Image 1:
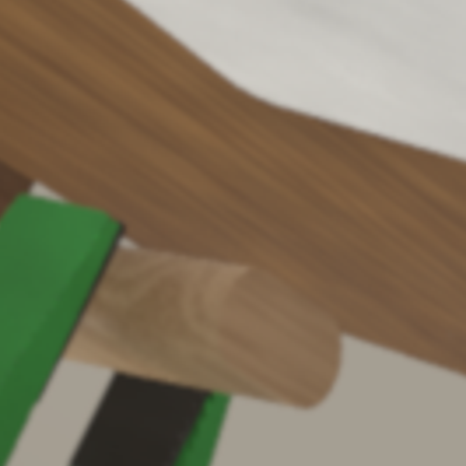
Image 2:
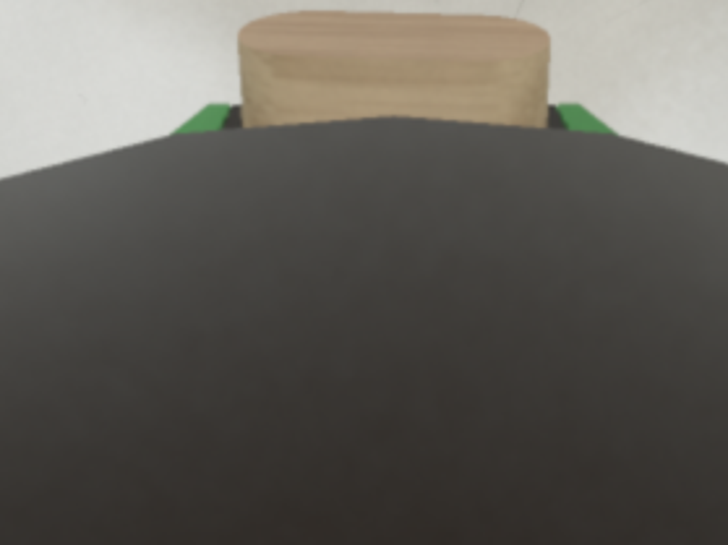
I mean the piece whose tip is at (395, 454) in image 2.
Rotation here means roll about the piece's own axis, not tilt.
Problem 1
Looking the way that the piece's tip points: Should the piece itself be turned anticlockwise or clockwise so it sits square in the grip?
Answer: anticlockwise
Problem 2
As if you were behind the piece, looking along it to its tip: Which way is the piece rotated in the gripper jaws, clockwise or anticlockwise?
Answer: clockwise
